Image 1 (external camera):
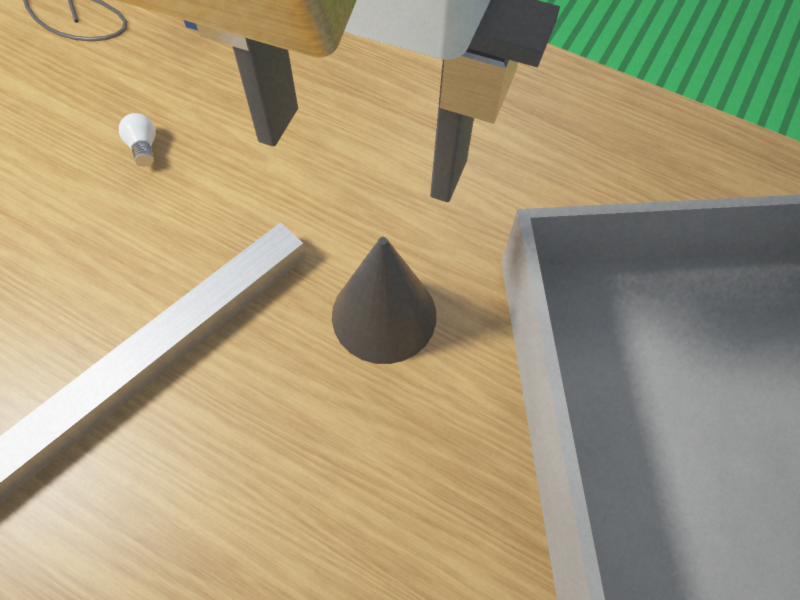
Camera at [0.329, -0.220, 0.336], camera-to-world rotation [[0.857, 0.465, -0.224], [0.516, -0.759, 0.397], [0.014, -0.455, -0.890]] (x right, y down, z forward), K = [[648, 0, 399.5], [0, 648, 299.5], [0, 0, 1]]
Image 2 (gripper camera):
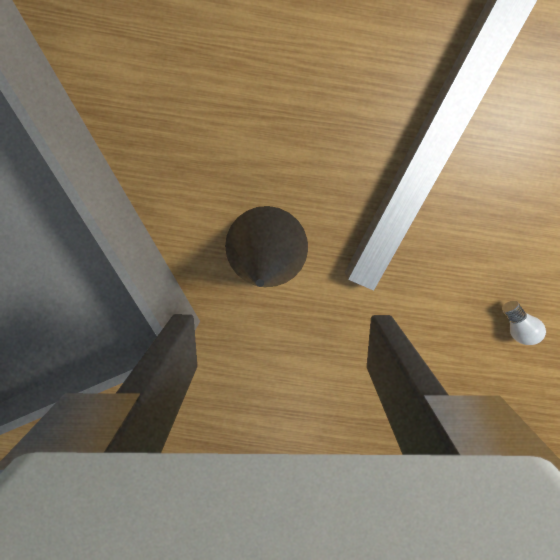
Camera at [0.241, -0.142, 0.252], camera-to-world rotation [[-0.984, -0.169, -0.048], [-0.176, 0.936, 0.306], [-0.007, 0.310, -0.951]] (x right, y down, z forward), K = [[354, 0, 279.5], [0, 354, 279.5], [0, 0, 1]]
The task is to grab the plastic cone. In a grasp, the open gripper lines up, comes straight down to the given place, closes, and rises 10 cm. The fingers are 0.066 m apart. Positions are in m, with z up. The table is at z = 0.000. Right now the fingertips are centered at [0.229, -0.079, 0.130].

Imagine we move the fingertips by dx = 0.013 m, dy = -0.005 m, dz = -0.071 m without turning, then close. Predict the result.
It's held firmly, and lifts cleanly.

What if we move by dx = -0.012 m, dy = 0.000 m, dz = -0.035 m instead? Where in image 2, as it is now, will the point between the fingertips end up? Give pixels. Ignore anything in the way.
[307, 310]

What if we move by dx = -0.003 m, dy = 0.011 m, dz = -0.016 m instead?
[284, 347]
